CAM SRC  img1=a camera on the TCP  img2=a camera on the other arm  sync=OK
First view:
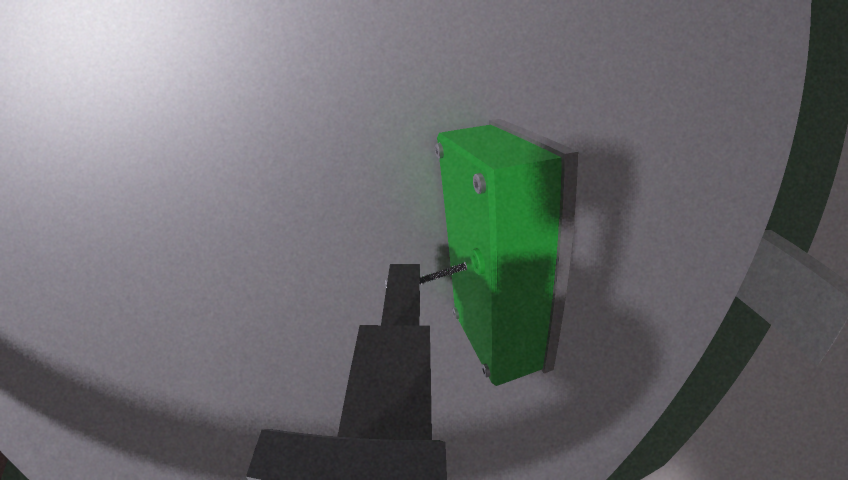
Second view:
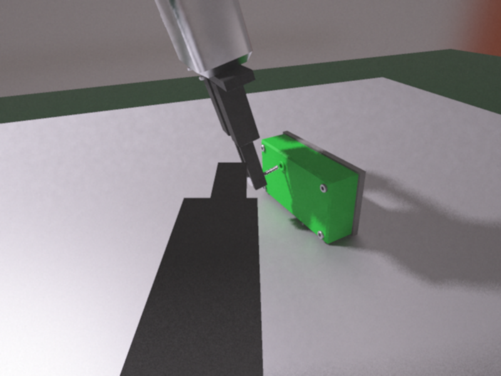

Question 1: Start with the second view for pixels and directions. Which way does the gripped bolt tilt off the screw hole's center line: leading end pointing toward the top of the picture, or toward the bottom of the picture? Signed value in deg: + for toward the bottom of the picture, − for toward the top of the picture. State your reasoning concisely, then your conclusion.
Leading end at (277, 167)
20 mm back along its center line: (257, 177)
If it were straight, that would be at (254, 173)
The difference has a component of 4.7 px toward the bottom of the picture
At about 1.33 px/mm, that's 4.7 / 1.33 = 3.5 mm
Its rear end leans asin(3.5 / 20) = 10° that way, so its leading end points toward the top of the picture
So: -10

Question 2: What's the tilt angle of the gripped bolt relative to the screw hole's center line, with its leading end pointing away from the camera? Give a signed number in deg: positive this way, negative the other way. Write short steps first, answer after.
If it were straight, the gripped bolt would be seen about 62° from end-on
It's seen about 58° from end-on
Its rear end leans 62 - 58 = 4° nearer to the camera, so its leading end points further from the camera
So: 4

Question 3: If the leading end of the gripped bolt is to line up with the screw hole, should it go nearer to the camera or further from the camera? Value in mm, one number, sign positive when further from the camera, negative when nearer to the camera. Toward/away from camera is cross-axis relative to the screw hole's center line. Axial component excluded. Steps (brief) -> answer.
The second view: leading end at (277, 167), screw hole at (280, 166)
The first view: leading end at (466, 265), screw hole at (474, 262)
Let g be the gap along the axis, d the offset away from the second view's camera, and s the offset downward in the second view
s ≈ -0.4 mm
In the second view it looks 2.7 mm out along the axis: 0.88 g + 0.48 d = 2.7
In the first view it looks 0.3 mm across the axis (down is positive): -1.0 d - 0.09 s = 0.3
Solving: g = 3.2 mm, d = -0.3 mm
So: 0.3

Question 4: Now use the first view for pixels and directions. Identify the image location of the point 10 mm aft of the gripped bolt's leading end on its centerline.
(437, 275)

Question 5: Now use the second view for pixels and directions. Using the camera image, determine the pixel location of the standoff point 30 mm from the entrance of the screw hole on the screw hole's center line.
(246, 176)

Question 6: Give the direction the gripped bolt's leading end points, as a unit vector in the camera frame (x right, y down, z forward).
[0.79, -0.43, 0.44]

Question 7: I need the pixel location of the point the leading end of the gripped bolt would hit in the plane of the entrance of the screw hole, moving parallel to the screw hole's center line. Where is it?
(280, 166)

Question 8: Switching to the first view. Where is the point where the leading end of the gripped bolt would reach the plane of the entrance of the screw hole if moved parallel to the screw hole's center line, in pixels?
(475, 263)
